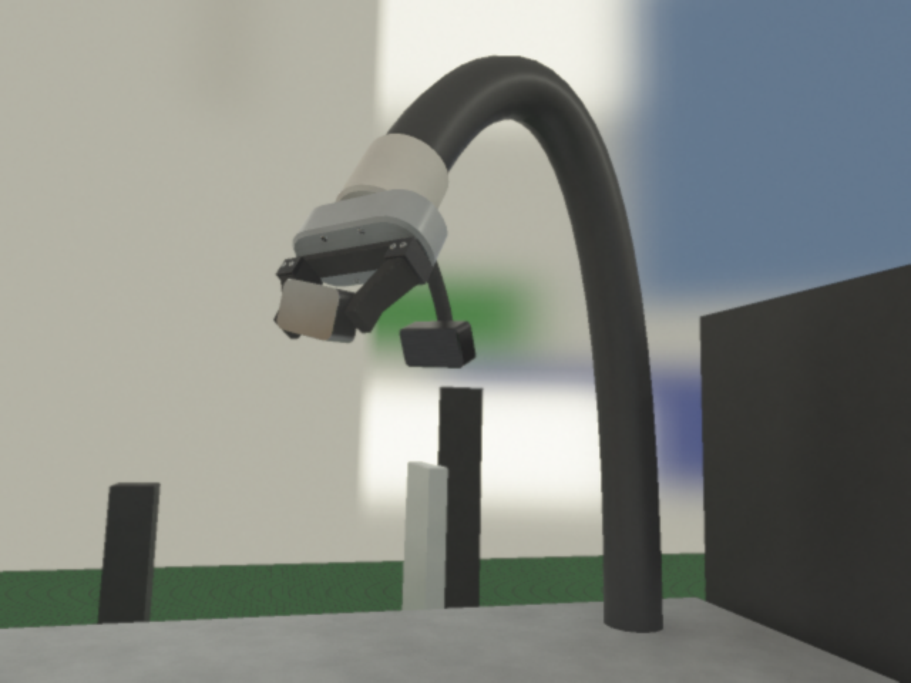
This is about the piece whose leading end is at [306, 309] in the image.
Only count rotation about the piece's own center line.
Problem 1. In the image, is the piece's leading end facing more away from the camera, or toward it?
Toward

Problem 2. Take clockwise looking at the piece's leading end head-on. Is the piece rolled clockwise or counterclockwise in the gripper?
Clockwise
